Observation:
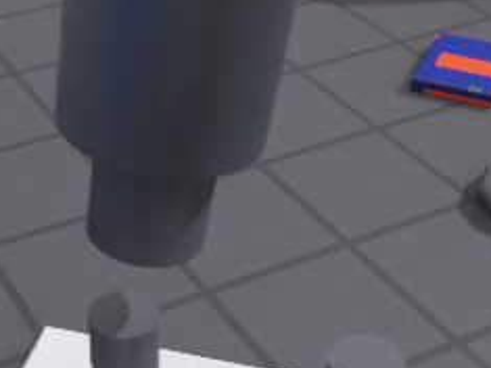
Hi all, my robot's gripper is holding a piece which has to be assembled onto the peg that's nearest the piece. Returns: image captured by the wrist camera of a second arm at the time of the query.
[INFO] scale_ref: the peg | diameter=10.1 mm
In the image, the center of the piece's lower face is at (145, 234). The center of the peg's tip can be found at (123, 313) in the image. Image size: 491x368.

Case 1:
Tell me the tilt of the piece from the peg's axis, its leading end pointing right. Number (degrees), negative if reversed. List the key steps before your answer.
Leading end at (145, 234)
20 mm back along its center line: (165, 95)
If it were straight, that would be at (145, 99)
The difference has a component of 20.2 px right
At about 8.39 px/mm, that's 20.2 / 8.39 = 2.4 mm
Its top leans asin(2.4 / 20) = 7° that way, so its leading end points left
So: -7

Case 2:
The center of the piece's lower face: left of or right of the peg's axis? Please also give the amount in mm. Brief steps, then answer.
Leading end at (145, 234), peg at (123, 313)
Gap along the axis ≈ 11.5 mm
Pushed straight on, it lands at (145, 299)
Its miss has a component of 21.6 px right
Scale that way ≈ 7.15 px/mm
Offset = 21.6 / 7.15 = 3.0 mm
So: right, 3.0 mm

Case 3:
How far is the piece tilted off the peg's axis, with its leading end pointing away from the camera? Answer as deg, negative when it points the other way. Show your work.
If it were straight, the piece would be seen about 53° from end-on
It's seen about 57° from end-on
Its top leans 57 - 53 = 4° farther from the camera, so its leading end points closer to the camera
So: -4

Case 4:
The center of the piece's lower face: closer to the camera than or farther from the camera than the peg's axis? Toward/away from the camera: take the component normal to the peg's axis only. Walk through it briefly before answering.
Leading end at (145, 234), peg at (123, 313)
Gap along the axis ≈ 11.5 mm
Pushed straight on, it lands at (145, 299)
Its miss has a component of 13.7 px farther from the camera
Scale that way ≈ 4.73 px/mm
Offset = 13.7 / 4.73 = 2.9 mm
So: farther
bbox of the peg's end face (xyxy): [87, 290, 159, 338]
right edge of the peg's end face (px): (160, 313)
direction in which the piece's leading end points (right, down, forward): [-0.11, 0.77, 0.62]
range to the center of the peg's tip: 13.3 cm
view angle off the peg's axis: 48°
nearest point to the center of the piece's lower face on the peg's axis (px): (122, 248)
